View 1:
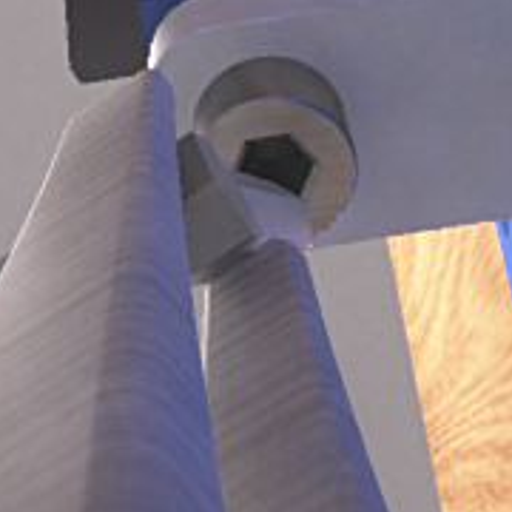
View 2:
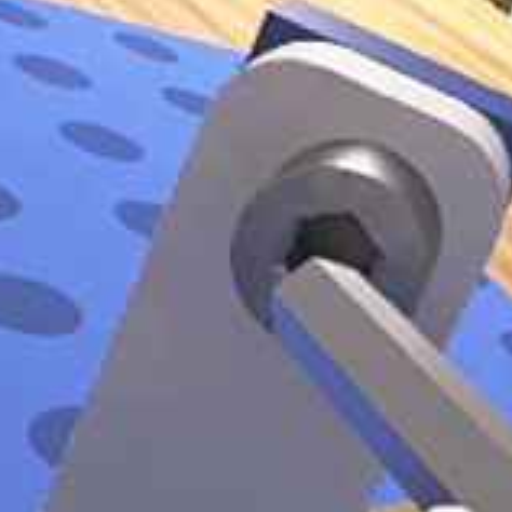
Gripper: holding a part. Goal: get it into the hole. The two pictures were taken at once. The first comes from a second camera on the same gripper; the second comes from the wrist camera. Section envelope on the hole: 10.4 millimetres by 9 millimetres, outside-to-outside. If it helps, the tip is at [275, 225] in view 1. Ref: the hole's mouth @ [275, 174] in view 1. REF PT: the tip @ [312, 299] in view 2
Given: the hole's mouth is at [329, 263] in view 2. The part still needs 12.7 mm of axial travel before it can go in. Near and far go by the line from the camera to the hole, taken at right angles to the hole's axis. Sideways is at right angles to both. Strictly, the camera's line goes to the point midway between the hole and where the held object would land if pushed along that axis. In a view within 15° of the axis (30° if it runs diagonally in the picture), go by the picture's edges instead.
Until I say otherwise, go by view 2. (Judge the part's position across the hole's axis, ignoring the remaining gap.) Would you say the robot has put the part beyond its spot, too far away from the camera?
No

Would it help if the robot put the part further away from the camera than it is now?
Yes

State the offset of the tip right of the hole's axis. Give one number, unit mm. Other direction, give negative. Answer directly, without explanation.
0.6

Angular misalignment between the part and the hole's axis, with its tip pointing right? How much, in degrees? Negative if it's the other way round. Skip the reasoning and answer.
-32.7

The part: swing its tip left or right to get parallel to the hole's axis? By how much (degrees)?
32.7° right
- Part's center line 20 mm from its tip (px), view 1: [247, 224]
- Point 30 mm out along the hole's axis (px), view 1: [294, 323]
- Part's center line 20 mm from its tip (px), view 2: [402, 396]
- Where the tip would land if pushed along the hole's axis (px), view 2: [337, 259]
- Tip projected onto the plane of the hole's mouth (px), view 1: [268, 170]
